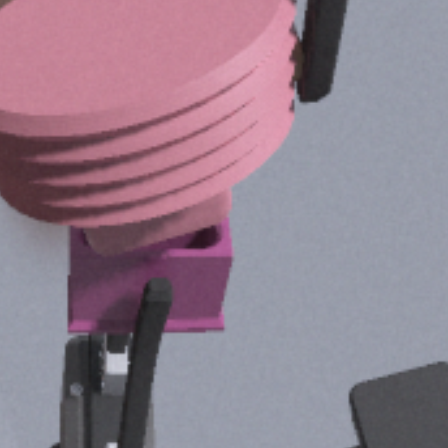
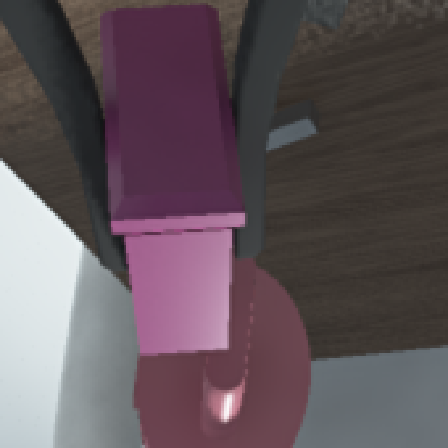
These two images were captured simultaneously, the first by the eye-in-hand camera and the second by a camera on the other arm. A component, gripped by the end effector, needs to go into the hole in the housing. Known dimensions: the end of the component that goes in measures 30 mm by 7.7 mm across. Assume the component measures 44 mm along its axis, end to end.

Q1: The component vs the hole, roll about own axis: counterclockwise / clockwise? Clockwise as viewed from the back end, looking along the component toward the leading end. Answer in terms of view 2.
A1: counterclockwise
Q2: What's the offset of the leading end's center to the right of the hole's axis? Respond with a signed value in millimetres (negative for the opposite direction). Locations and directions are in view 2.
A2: 9.7
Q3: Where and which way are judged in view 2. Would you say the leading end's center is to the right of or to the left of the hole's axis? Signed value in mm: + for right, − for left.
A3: 9.7
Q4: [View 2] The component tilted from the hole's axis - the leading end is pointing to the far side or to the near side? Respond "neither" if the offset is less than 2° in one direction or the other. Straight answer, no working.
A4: near side
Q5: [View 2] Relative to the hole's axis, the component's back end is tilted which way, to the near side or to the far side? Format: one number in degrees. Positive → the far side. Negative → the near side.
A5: 12
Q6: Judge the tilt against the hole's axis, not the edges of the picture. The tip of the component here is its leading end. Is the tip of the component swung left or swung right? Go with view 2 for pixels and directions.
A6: It's swung right.
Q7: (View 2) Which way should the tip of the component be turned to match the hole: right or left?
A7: Left
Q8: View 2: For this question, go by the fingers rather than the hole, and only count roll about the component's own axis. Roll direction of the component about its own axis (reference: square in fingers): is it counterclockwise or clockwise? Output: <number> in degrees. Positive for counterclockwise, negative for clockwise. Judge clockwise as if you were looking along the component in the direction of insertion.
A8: 9
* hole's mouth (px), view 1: [150, 231]
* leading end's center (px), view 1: [160, 226]
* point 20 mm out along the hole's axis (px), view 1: [155, 163]
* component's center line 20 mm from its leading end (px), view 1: [144, 150]
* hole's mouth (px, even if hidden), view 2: [176, 266]
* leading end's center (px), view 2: [230, 319]
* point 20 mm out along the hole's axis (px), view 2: [180, 345]
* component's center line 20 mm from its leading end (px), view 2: [224, 368]
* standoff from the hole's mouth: 12.5 mm
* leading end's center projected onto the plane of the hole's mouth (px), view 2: [233, 267]
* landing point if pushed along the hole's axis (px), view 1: [157, 265]
